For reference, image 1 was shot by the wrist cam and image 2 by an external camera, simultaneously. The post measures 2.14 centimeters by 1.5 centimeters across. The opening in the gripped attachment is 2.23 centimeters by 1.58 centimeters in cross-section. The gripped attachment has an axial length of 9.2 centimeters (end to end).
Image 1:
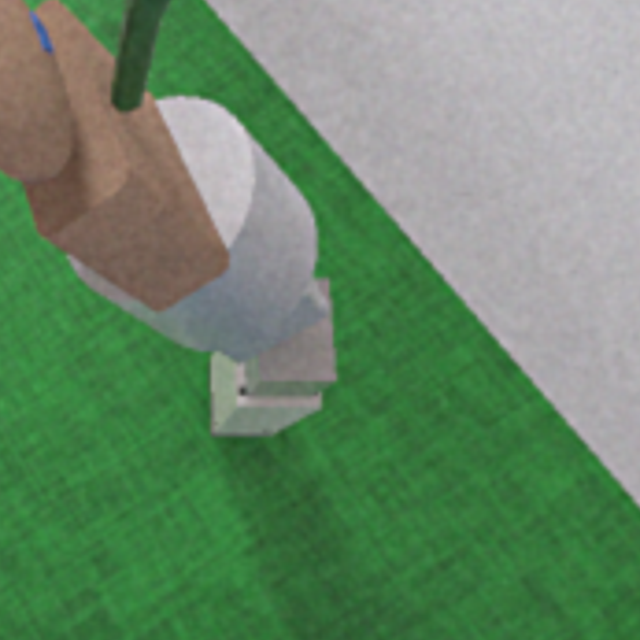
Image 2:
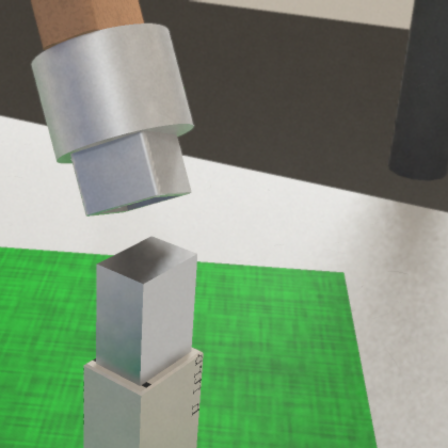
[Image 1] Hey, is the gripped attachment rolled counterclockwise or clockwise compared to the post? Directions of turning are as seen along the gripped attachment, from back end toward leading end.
Counterclockwise
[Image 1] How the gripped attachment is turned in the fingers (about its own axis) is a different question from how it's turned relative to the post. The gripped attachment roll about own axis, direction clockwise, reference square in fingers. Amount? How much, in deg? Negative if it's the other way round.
-15
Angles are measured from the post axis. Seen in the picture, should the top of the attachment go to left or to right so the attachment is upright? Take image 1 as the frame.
right
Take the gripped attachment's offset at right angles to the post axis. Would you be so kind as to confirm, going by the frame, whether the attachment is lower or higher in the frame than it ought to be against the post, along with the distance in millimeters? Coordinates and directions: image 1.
Higher, 7 mm
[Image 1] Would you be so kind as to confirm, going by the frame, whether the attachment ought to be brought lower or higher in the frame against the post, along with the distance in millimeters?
Lower, 7 mm
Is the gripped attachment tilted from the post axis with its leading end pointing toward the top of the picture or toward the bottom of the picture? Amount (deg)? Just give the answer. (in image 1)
Down, 10°
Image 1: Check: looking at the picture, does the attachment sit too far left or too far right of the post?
Too far left
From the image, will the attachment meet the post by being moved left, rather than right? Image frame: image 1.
No
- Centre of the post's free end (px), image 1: x=294, y=329
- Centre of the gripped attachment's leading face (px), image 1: x=257, y=286
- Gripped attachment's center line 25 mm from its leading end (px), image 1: x=197, y=235
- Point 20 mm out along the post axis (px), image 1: x=312, y=308
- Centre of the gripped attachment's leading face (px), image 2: x=140, y=204
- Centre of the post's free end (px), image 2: x=147, y=258
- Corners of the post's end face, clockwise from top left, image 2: x=96, y=264, x=151, y=235, x=197, y=253, x=143, y=284
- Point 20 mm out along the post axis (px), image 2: x=150, y=184
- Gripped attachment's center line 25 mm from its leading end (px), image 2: x=116, y=109
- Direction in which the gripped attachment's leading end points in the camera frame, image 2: [0.25, 0.97, -0.01]
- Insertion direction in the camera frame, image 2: [-0.01, 0.89, 0.46]
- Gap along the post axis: 10 mm
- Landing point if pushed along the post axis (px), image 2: x=139, y=239
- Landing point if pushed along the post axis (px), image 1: x=251, y=298
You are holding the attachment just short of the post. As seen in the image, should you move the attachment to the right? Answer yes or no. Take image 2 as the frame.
Yes
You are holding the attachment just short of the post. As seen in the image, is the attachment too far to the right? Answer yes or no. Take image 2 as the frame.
No
